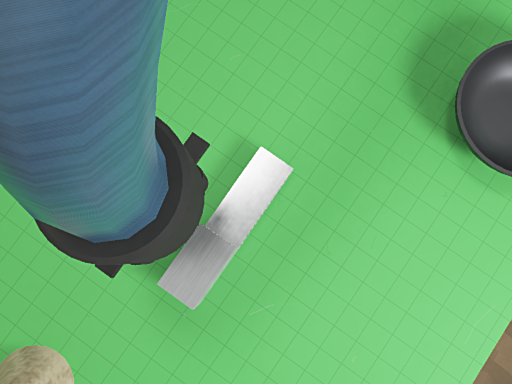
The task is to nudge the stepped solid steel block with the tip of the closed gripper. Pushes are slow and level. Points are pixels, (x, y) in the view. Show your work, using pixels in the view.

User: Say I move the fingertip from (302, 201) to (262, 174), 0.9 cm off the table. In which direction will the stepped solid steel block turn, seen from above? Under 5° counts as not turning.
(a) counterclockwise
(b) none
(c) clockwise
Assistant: Center of mass: (217, 241)
Looking along the push, its line passes 6.7 cm right of the center of mass.
Pushing on the right turns it counterclockwise.
Answer: a
